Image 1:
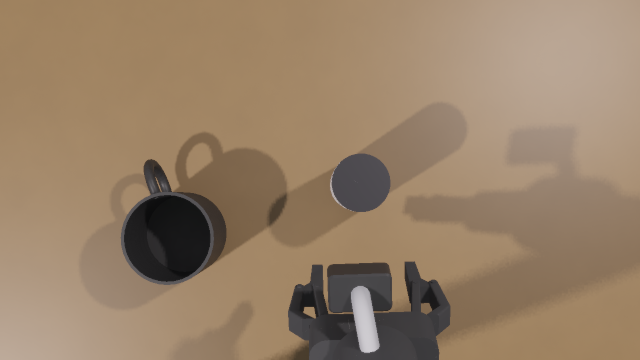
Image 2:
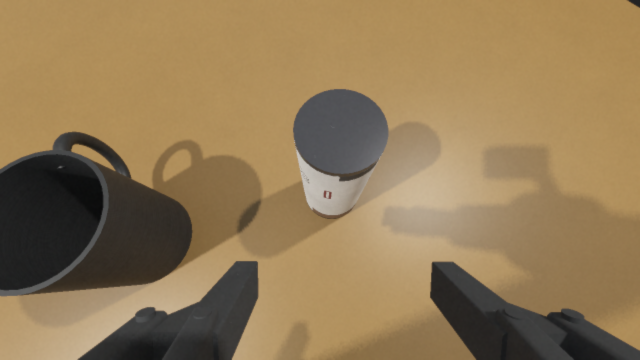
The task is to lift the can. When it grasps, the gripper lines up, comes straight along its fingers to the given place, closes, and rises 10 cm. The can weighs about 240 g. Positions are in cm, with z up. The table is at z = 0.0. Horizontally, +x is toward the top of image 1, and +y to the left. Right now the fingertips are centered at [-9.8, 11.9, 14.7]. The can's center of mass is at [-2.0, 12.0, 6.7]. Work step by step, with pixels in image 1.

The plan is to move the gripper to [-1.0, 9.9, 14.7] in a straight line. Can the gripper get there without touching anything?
Path of the gripper's tip: [363, 270] to [385, 171]
Height above the table: 14.7 cm to 14.7 cm
Nothing is in the way.
Answer: Yes.
